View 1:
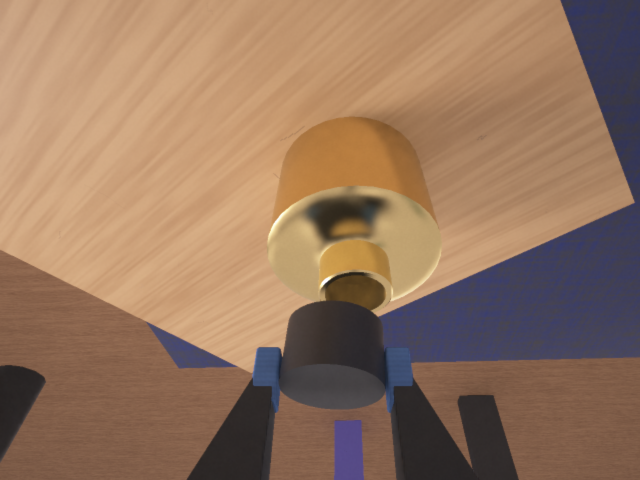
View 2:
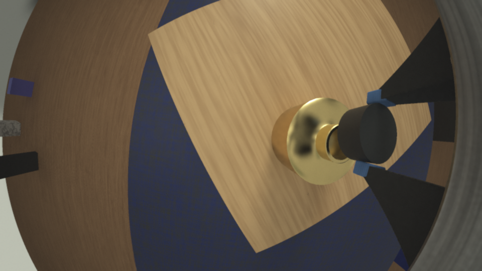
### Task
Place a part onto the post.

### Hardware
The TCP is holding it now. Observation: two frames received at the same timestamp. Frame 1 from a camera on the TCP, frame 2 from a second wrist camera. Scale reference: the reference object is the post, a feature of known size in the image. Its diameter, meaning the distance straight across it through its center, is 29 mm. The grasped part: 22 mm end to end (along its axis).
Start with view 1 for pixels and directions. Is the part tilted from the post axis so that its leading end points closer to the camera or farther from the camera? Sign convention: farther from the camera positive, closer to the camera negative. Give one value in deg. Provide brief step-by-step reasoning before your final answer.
Leading end at [335, 327]
20 mm back along its center line: [331, 382]
If it were straight, that would be at [335, 381]
The difference has a component of 0.8 px farther from the camera
At about 1.44 px/mm, that's 0.8 / 1.44 = 0.6 mm
Its back end leans asin(0.6 / 20) = 2° that way, so its leading end points closer to the camera
Answer: -2
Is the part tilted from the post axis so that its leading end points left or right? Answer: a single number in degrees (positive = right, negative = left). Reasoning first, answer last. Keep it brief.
Leading end at [335, 327]
20 mm back along its center line: [331, 382]
If it were straight, that would be at [335, 381]
The difference has a component of 3.3 px left
At about 3.13 px/mm, that's 3.3 / 3.13 = 1.1 mm
Its back end leans asin(1.1 / 20) = 3° that way, so its leading end points right
Answer: 3
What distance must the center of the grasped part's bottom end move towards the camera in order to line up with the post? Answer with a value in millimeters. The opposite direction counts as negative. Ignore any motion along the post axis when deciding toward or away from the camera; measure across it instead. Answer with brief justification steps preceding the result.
View 1: leading end at [335, 327], post at [355, 295]
View 2: leading end at [357, 134], post at [341, 144]
Let g be the gap along the axis, d the offset away from view 1's camera, and s the offset to the right in view 1
s ≈ -7.7 mm
In view 1 it looks 11.1 mm out along the axis: 0.79 g + 0.61 d + 0.02 s = 11.1
In view 2 it looks 9.7 mm out along the axis: 0.59 g - 0.8 d - 0.06 s = 9.7
Solving: g = 14.8 mm, d = -0.7 mm
Answer: -0.7
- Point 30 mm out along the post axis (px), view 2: [369, 148]
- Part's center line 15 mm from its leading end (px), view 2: [372, 133]
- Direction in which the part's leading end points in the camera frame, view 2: [-0.03, 0.02, 1.00]
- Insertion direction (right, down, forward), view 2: [-0.05, -0.04, 1.00]
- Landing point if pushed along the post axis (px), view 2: [344, 133]
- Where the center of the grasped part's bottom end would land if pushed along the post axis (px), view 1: [335, 294]
